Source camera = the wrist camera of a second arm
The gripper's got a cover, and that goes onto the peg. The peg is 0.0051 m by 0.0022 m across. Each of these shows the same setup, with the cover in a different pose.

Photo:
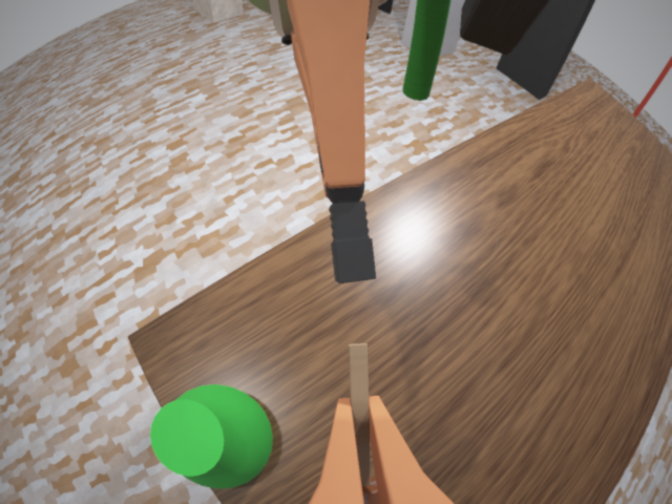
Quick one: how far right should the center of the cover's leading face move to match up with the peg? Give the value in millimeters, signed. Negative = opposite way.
0.0
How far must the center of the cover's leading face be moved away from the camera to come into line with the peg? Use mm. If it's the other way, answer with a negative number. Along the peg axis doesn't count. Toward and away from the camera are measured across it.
0.0
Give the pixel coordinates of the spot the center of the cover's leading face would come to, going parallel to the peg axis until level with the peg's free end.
(357, 344)
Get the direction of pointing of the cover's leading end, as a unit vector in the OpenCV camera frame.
[0.11, 0.99, 0.03]

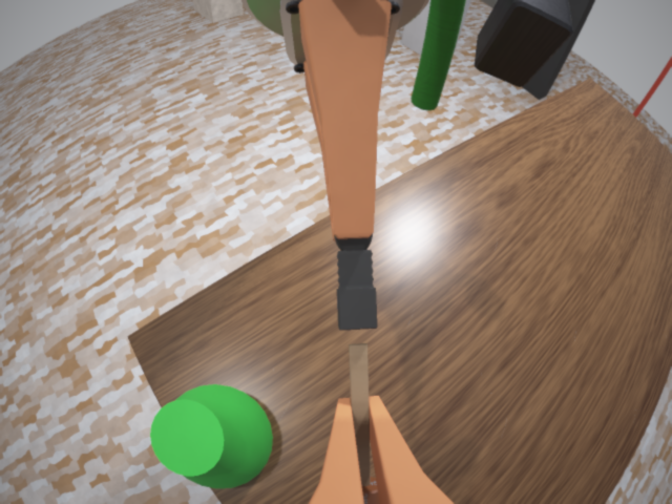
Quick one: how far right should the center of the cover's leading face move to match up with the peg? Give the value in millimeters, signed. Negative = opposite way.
0.0
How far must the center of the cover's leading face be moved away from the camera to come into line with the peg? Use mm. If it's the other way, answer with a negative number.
0.0
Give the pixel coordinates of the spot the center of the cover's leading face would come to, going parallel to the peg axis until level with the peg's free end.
(357, 344)
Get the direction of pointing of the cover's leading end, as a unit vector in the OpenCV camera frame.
[0.04, 1.00, -0.07]

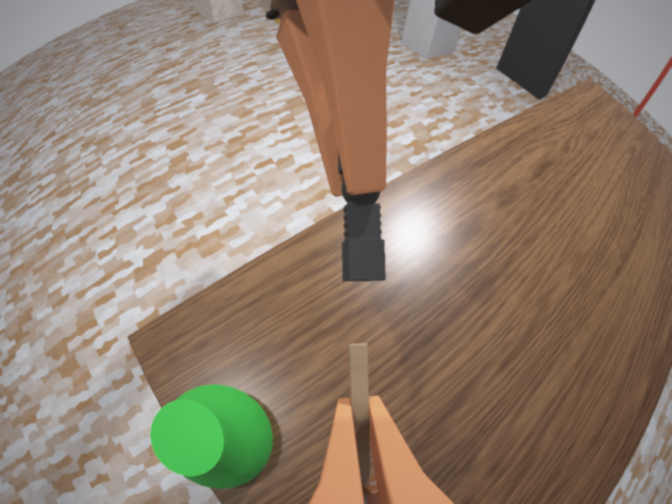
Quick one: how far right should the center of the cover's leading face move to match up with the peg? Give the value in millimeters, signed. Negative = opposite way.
-2.3
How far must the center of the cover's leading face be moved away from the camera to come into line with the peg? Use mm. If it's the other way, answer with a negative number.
1.2
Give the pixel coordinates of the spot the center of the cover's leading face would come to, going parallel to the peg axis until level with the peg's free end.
(366, 345)
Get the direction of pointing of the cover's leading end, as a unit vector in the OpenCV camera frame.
[0.02, 1.00, -0.10]

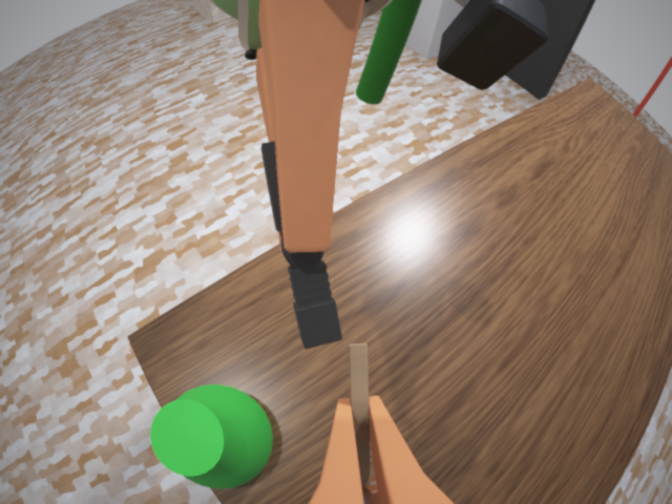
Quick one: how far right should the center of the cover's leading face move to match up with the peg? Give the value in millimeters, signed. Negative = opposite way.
10.0
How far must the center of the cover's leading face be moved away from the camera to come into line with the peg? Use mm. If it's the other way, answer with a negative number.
2.2
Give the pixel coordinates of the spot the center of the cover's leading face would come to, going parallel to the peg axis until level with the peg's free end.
(321, 347)
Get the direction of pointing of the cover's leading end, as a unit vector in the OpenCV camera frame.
[0.17, 0.97, 0.19]

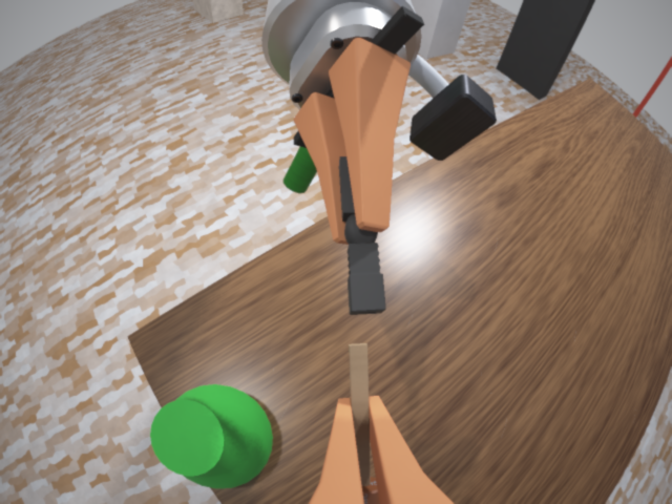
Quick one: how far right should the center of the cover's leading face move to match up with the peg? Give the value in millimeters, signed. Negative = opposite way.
-3.1
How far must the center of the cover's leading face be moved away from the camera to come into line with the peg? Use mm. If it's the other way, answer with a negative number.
-8.4
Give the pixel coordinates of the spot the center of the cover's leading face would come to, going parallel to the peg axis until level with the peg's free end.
(368, 338)
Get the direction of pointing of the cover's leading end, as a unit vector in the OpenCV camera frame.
[0.05, 0.95, -0.31]

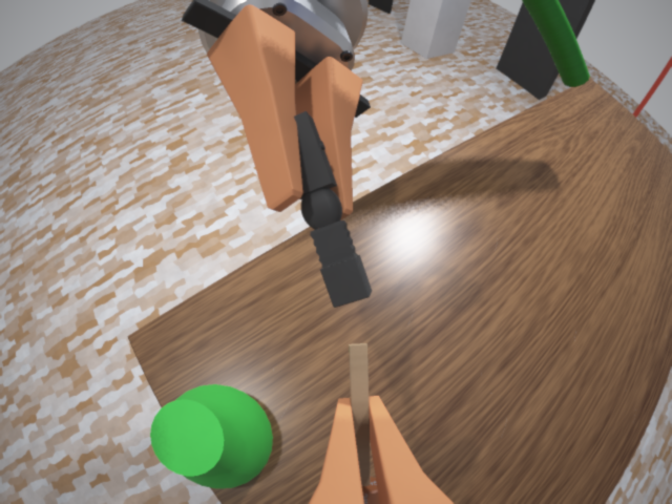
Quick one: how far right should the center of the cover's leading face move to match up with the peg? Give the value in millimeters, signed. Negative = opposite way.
0.7
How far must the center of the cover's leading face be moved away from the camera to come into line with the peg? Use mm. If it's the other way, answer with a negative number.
1.0
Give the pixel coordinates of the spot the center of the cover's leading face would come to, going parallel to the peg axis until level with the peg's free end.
(355, 345)
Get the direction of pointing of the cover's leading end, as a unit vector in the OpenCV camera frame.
[0.33, 0.94, 0.02]
